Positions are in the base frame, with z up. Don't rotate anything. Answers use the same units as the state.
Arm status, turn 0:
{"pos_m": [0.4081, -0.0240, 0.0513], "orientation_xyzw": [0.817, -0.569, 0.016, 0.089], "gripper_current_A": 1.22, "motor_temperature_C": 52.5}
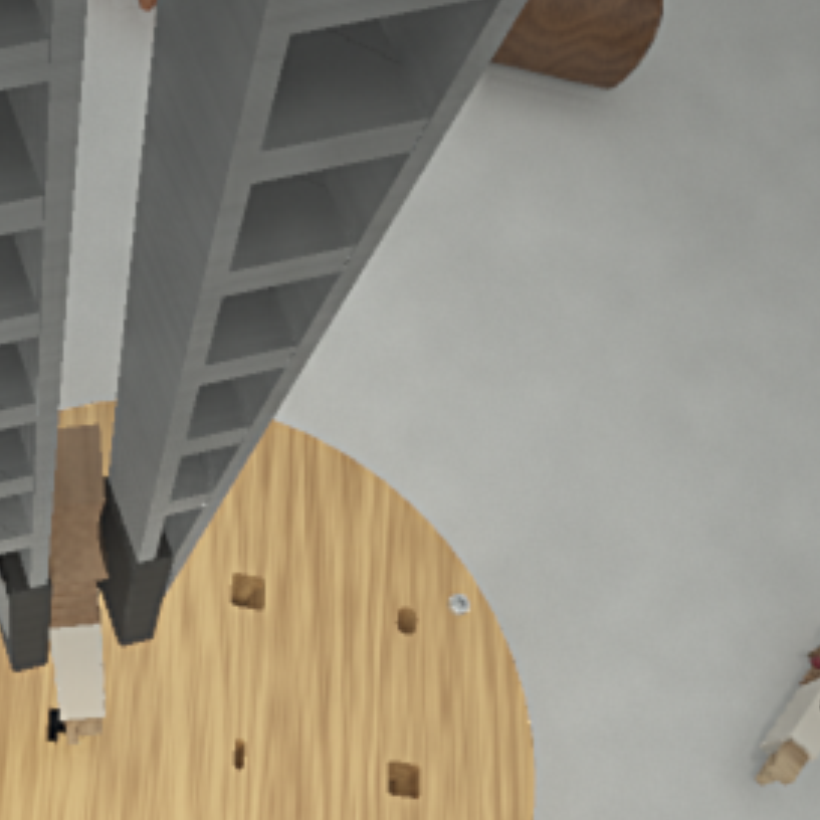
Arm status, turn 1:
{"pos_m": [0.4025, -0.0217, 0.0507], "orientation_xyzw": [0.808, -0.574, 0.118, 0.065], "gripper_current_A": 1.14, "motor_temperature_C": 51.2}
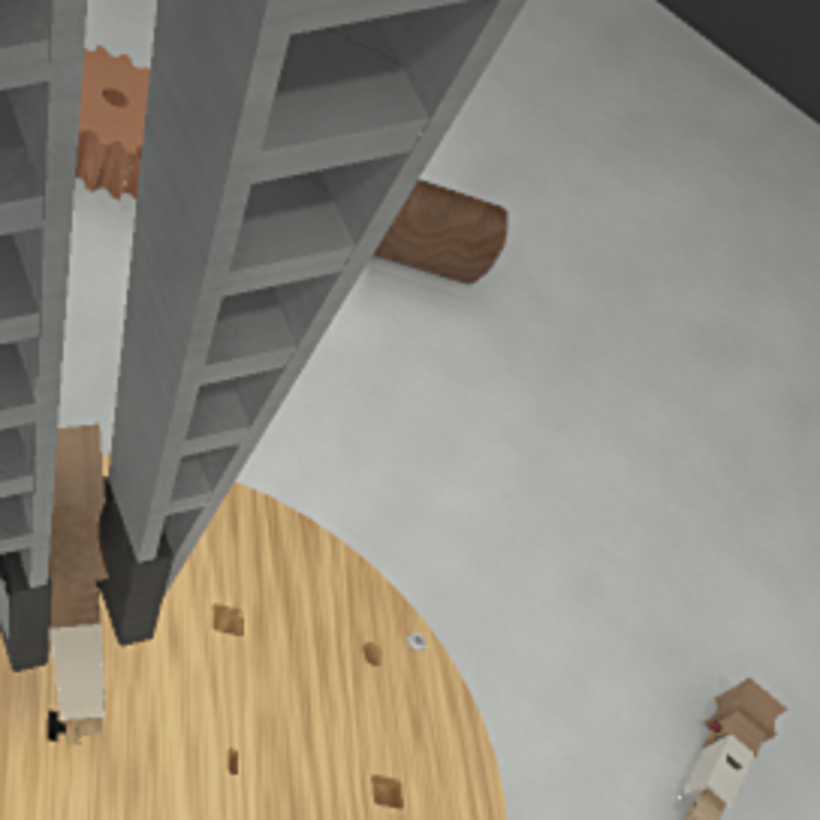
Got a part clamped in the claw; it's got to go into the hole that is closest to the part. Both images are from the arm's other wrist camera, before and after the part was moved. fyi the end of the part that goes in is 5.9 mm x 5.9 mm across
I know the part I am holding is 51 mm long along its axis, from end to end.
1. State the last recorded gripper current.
1.14 A
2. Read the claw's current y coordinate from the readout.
-0.0217 m
